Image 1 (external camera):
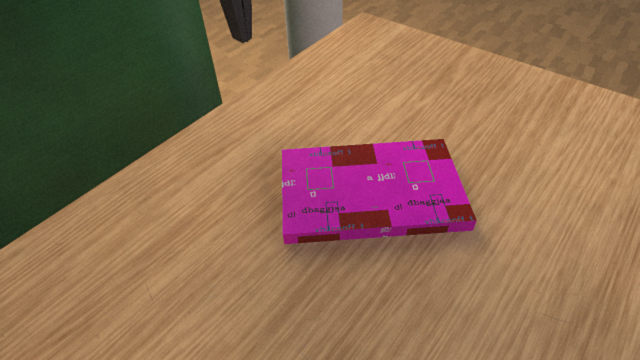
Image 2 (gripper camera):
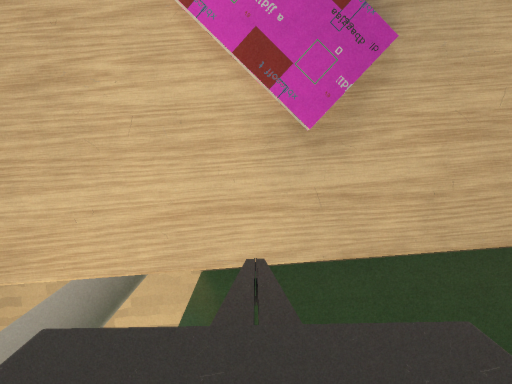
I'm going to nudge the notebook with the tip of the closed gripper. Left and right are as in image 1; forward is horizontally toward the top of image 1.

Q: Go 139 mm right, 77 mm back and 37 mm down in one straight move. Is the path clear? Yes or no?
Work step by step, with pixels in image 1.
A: Path of the gripper's tip: (242, 39) to (418, 130)
Height above the table: 62 mm to 24 mm
Nothing is in the way.
Answer: Yes
